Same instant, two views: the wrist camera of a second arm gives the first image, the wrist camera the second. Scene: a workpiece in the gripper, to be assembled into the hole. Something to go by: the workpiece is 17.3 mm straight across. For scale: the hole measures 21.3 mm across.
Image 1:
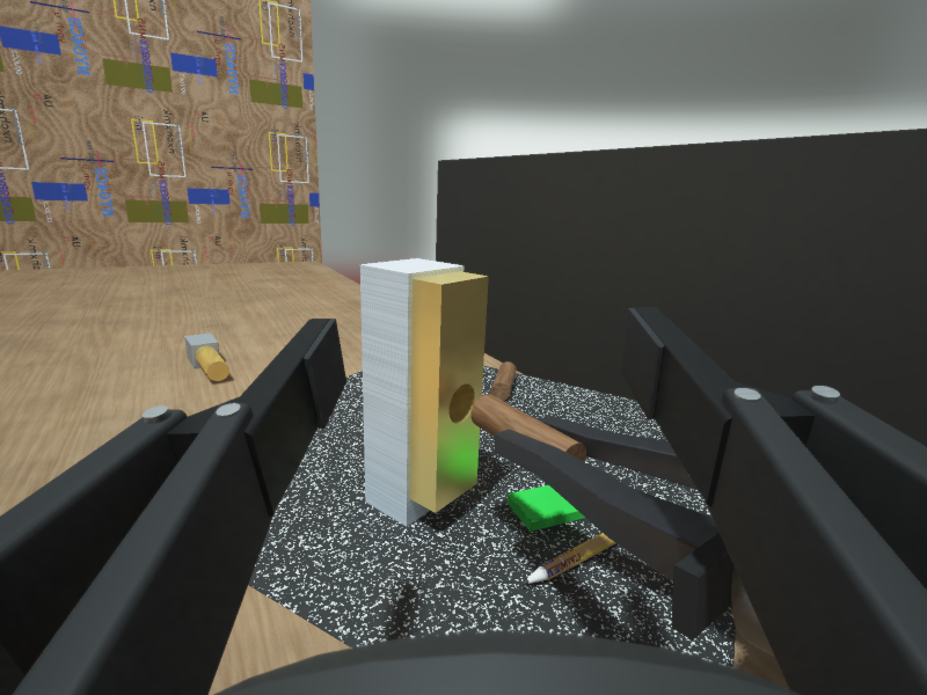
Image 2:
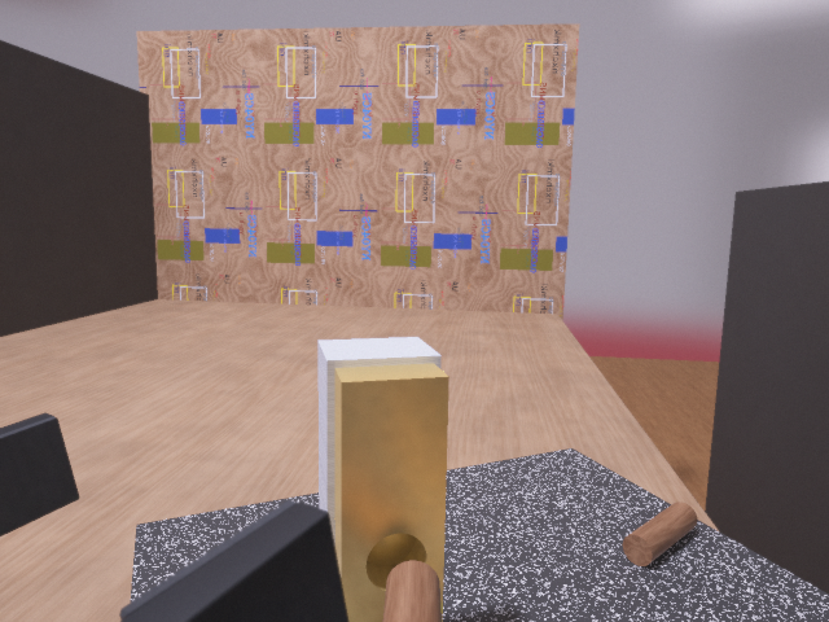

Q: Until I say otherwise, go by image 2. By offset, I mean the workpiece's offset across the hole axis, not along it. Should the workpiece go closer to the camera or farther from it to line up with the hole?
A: Closer
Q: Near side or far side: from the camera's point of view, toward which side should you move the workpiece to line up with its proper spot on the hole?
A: Near side
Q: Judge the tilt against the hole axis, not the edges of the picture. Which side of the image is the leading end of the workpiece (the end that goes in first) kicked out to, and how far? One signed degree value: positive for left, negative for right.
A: -14°
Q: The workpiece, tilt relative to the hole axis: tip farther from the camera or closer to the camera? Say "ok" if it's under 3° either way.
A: Farther
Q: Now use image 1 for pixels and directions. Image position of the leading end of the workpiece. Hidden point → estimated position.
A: (484, 410)
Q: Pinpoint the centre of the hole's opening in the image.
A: (462, 403)
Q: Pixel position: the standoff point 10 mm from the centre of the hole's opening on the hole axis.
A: (477, 409)
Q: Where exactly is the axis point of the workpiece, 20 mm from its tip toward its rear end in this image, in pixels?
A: (510, 425)
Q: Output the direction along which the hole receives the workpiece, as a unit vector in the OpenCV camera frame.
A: [-0.79, -0.22, 0.58]
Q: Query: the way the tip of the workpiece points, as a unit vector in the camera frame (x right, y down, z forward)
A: [-0.60, -0.27, 0.75]
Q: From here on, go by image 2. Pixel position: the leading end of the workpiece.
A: (413, 585)
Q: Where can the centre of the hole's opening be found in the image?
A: (396, 562)
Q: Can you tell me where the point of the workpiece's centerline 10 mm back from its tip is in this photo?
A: (412, 605)
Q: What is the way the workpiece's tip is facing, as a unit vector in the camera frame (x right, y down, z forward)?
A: [0.00, -0.15, 0.99]
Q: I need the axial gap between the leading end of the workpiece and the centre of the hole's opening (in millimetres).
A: 12.4
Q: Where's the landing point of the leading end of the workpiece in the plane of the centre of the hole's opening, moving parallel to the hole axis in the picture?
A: (404, 563)
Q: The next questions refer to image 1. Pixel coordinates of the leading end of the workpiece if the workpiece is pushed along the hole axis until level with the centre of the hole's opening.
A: (465, 403)
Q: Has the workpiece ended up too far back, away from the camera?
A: Yes
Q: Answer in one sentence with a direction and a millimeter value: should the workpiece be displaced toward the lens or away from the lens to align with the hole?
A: It should be displaced 2.5 mm toward the lens.
